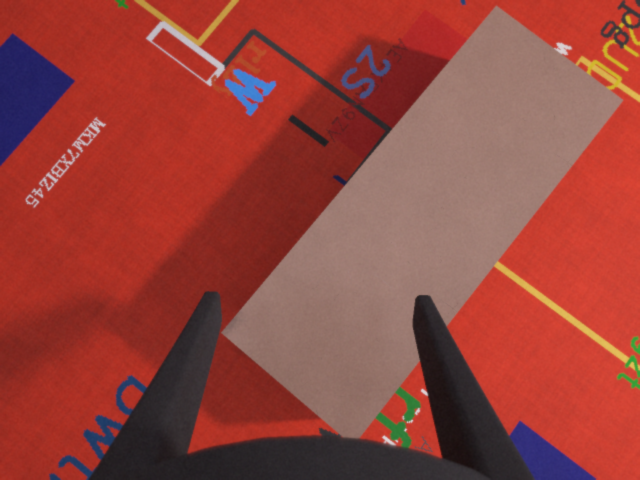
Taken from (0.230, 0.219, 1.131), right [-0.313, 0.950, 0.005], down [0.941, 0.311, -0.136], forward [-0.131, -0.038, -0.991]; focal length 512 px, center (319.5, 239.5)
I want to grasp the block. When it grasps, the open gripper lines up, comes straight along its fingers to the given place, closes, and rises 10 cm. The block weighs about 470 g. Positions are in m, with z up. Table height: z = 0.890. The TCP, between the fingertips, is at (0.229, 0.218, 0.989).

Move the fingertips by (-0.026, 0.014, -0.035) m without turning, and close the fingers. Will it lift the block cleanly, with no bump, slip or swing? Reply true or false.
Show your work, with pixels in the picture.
Open fingertips: (303, 249) and (454, 252)
Their height above the table: 0.064 m
Way in: clear.
Between the pads: nothing. They close 0.014 m short of it.
Answer: false

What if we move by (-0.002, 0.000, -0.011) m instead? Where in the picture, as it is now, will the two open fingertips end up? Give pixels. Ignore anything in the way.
(230, 299) and (409, 302)

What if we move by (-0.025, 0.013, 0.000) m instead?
(296, 237) and (485, 240)

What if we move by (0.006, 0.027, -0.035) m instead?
(309, 351) and (465, 353)

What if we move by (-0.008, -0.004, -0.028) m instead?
(232, 281) and (391, 284)

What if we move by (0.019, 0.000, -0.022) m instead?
(213, 366) and (382, 369)

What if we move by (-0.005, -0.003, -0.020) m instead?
(229, 288) and (396, 291)

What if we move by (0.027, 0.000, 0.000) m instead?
(187, 403) and (384, 406)
